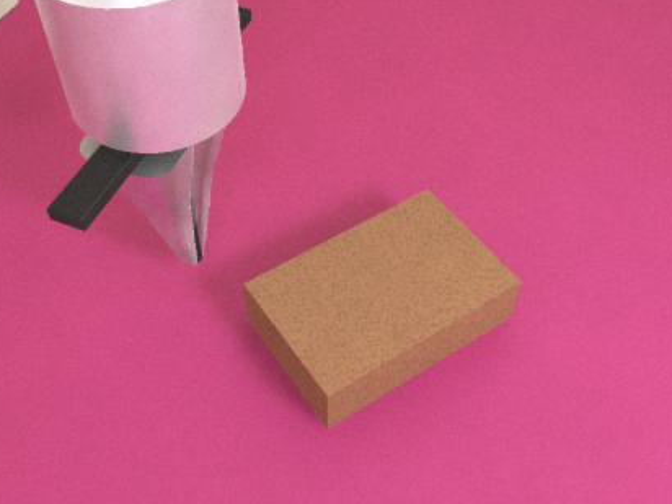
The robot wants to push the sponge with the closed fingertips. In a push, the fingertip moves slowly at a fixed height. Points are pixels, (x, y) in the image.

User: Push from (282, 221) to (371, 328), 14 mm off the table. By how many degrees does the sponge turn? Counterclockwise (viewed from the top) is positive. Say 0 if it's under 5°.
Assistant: 34
